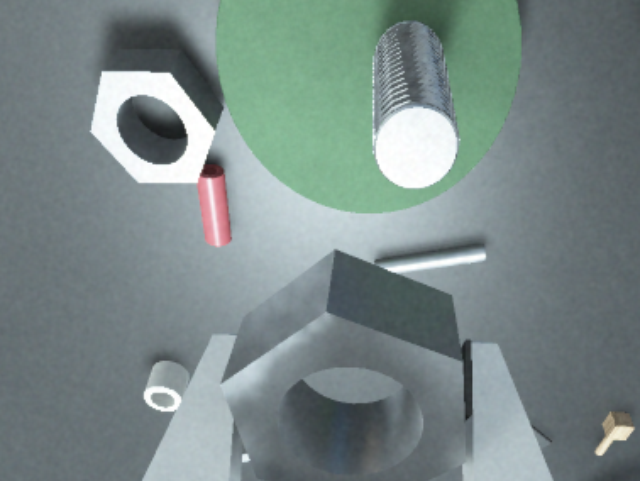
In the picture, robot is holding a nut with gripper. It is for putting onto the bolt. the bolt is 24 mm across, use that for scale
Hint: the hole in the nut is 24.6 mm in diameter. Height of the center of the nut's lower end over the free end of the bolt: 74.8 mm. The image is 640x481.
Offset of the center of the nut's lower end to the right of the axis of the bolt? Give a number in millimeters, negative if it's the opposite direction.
-15.1

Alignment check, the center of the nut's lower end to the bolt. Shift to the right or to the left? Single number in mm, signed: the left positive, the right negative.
-15.1

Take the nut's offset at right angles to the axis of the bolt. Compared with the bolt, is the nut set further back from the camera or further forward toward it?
Further back

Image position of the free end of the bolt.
(416, 150)

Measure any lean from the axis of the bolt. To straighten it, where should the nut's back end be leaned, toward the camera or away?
It should be leaned away from the camera.

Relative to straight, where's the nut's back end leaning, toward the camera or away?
It's leaning toward the camera.
